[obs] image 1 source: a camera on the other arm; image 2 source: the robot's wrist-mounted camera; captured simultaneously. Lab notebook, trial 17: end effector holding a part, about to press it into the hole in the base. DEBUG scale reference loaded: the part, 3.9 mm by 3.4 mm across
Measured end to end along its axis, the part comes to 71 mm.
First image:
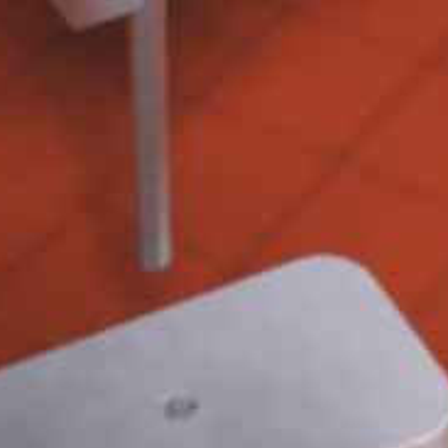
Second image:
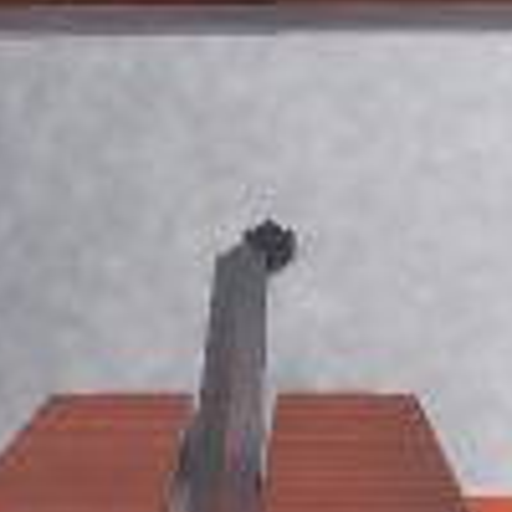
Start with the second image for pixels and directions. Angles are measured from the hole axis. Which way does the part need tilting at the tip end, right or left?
Right

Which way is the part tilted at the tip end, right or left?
Left

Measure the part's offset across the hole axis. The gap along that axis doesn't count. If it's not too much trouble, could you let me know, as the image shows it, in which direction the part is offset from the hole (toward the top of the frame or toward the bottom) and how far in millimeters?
Toward the top of the frame, 3.6 mm

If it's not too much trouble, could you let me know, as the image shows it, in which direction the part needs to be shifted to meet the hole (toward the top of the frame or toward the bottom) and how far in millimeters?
Toward the bottom of the frame, 3.6 mm
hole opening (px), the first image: (179, 405)
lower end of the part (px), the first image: (153, 261)
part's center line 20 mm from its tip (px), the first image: (149, 129)
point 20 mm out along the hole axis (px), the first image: (167, 288)
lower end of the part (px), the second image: (241, 270)
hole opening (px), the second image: (268, 248)
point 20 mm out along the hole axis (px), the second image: (247, 317)
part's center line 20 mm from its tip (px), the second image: (235, 351)
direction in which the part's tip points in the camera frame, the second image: [-0.10, -0.10, 0.99]
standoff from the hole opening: 21.4 mm
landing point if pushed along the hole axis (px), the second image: (265, 201)
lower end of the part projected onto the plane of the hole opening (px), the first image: (166, 386)

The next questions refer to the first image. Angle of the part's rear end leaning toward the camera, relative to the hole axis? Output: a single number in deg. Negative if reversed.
-1

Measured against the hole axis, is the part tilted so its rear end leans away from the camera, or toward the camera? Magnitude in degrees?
away, 1°

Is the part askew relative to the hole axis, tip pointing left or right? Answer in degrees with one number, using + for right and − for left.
-3

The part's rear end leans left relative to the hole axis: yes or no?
no
